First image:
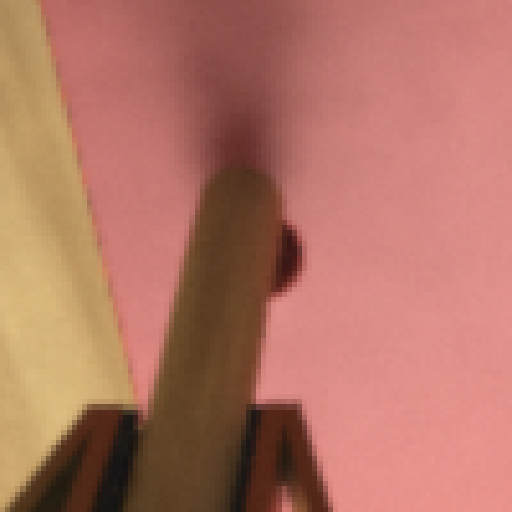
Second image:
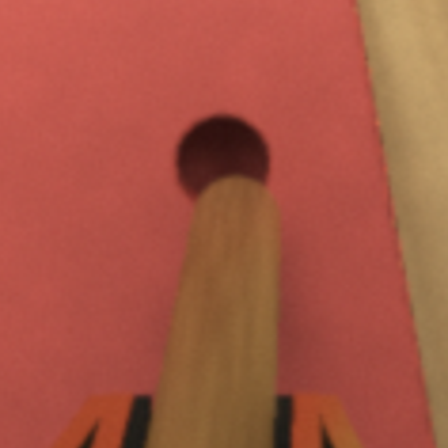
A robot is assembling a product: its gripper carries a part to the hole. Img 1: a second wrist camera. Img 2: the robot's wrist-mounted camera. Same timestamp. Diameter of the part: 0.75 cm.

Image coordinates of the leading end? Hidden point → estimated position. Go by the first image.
[240, 206]
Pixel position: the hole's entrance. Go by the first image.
[256, 256]
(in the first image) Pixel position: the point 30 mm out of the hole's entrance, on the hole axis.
[230, 422]
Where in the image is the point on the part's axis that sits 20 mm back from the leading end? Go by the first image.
[220, 307]
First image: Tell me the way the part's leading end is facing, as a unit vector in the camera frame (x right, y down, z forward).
[-0.02, -0.27, 0.96]
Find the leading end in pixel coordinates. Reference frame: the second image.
[236, 222]
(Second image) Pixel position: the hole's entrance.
[222, 164]
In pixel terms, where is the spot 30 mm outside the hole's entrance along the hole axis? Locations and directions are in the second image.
[200, 284]
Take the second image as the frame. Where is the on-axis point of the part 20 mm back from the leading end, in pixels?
[226, 305]
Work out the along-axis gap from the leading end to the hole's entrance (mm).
0.2
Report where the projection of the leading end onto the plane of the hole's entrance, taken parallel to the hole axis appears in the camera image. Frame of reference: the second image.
[236, 221]
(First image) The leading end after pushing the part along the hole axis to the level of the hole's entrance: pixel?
[240, 205]
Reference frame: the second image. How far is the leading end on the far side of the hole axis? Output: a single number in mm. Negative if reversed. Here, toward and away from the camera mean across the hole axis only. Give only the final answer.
4.5
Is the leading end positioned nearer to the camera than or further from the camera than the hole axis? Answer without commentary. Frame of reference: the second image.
Further
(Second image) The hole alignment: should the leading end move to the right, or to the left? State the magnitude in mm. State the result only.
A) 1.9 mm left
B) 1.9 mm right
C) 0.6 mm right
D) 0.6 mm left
A
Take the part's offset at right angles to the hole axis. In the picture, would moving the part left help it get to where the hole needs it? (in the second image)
Yes
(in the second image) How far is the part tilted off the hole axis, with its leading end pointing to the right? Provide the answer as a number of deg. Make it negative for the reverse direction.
0
